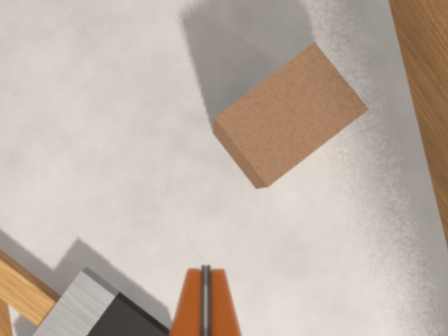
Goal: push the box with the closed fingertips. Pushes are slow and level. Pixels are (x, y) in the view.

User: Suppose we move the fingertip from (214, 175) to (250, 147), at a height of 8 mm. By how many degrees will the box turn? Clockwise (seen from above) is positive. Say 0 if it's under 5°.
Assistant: 0
